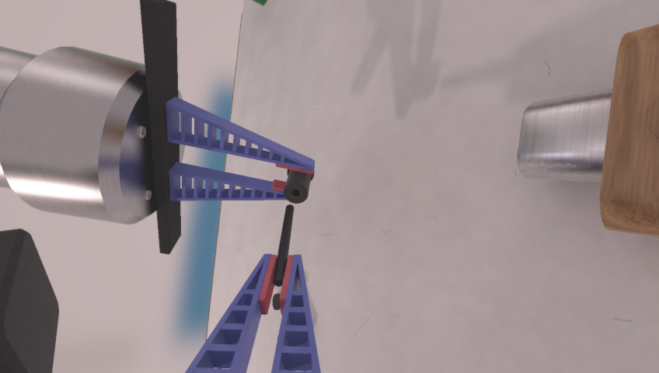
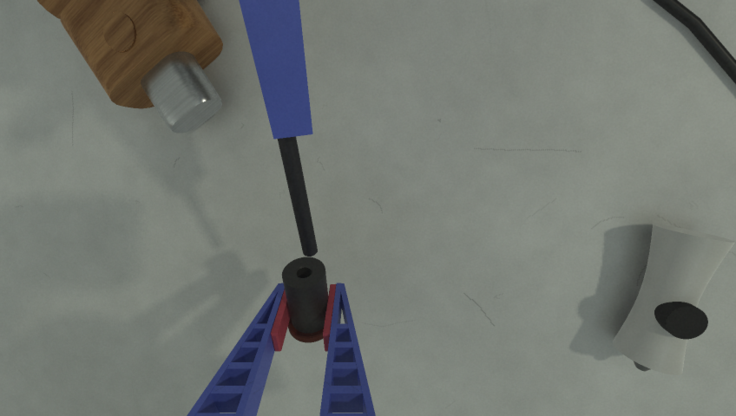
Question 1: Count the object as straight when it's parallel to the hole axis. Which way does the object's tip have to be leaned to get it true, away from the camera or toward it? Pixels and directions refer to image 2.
Away

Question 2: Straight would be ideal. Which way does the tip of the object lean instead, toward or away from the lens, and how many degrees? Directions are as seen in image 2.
Toward the lens, 3.9°

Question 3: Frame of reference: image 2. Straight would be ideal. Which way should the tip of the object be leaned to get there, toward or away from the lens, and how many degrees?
Away from the lens, 3.9°

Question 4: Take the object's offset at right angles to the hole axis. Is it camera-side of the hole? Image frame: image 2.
Yes.

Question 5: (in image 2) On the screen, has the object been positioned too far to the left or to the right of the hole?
It has been positioned too far to the right.

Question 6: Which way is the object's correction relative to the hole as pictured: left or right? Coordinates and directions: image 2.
Left

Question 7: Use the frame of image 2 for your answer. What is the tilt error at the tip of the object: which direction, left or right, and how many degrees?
Right, 2.9°
